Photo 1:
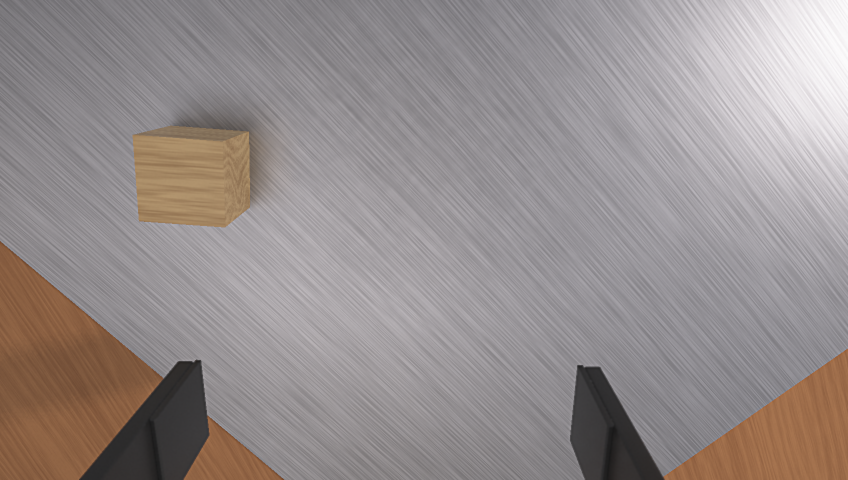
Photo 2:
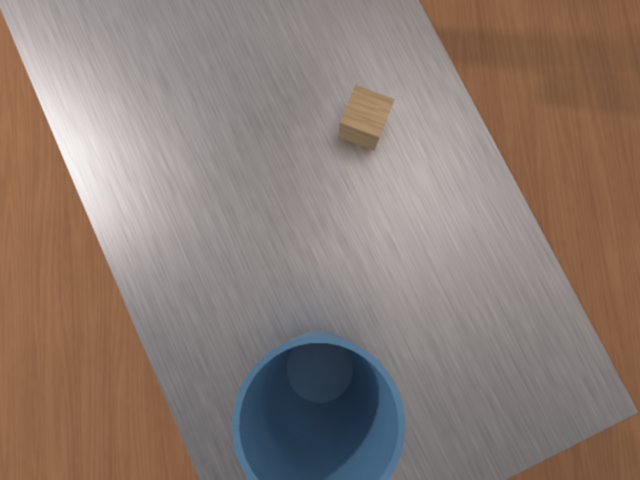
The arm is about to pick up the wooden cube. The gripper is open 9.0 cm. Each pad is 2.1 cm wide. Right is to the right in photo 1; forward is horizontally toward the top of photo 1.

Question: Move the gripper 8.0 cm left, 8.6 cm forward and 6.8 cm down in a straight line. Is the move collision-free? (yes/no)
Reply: yes
